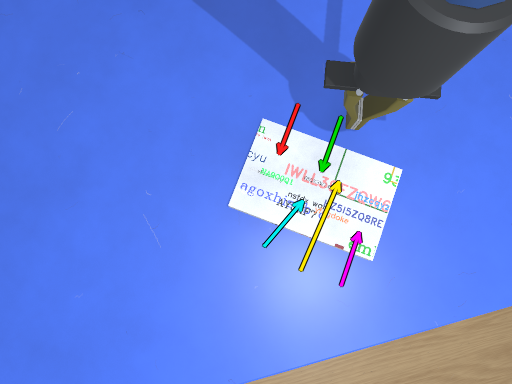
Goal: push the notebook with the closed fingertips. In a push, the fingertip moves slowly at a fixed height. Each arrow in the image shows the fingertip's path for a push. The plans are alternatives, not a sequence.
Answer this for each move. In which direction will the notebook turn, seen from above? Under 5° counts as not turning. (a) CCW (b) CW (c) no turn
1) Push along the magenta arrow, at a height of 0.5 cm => a
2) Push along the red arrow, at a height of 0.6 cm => a
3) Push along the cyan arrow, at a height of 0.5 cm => c
